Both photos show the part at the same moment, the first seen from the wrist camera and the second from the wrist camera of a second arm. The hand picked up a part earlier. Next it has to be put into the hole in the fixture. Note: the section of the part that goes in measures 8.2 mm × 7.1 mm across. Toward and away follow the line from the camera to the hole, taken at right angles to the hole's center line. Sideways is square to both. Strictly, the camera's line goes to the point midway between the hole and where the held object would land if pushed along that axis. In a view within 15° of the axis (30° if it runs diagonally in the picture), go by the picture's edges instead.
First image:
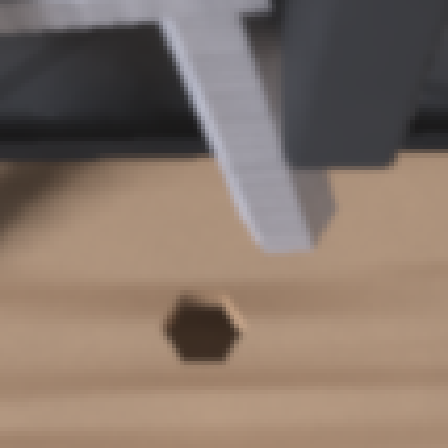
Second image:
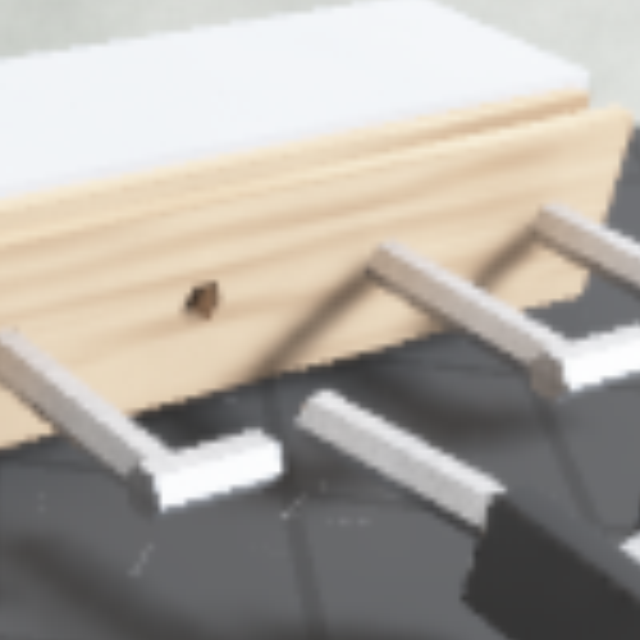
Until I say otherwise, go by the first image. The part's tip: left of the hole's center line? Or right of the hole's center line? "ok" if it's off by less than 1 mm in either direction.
right
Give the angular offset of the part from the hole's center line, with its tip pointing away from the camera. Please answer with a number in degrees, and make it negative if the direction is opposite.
1
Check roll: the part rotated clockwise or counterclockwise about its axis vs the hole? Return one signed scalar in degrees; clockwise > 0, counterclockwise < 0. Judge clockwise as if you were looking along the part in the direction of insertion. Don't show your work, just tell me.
0
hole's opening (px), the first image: (203, 327)
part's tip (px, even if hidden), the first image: (289, 213)
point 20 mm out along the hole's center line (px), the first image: (202, 265)
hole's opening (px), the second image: (201, 303)
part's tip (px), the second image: (311, 413)
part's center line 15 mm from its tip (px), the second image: (393, 459)
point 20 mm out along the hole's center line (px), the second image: (284, 360)
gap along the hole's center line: 0.0339 m
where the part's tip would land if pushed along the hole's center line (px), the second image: (166, 311)
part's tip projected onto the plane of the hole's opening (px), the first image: (276, 327)
